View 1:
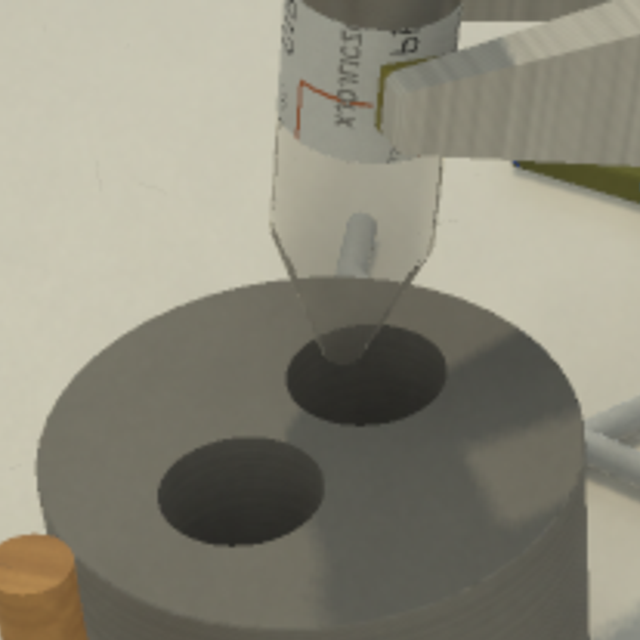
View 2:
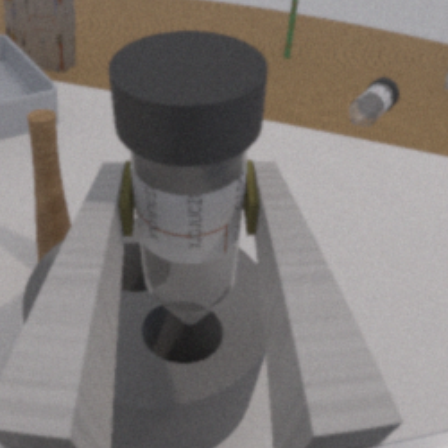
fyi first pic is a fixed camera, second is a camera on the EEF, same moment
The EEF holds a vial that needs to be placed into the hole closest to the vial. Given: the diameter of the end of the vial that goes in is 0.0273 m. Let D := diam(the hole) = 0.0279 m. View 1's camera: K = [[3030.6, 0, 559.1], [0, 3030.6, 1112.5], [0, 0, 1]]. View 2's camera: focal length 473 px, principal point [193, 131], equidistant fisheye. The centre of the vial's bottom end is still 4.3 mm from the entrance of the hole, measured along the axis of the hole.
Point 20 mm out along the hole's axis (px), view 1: [357, 276]
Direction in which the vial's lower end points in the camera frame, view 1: [-0.13, 0.62, 0.78]
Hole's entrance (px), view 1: [366, 374]
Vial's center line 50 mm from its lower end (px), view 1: [364, 95]
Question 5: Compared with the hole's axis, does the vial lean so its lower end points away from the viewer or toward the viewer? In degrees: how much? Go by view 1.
Away, 1 degree
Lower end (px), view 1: [341, 351]
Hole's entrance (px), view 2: [182, 330]
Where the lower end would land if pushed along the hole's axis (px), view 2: [189, 323]
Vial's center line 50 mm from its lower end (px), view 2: [189, 215]
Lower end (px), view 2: [190, 315]
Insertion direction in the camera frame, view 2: [-0.07, 0.88, 0.47]
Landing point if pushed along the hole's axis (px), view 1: [343, 372]
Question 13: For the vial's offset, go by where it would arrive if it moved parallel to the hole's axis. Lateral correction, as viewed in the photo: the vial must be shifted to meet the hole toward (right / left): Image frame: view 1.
Right
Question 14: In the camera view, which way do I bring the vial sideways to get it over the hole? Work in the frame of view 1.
To the right
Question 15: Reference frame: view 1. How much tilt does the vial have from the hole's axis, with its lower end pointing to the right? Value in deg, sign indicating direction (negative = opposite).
-9
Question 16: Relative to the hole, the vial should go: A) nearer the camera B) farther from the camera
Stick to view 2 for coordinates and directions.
A
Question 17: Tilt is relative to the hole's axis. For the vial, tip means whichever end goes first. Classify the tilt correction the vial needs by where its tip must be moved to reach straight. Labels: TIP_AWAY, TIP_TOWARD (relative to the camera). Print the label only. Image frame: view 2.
TIP_TOWARD
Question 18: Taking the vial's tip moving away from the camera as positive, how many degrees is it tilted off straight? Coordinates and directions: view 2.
8°
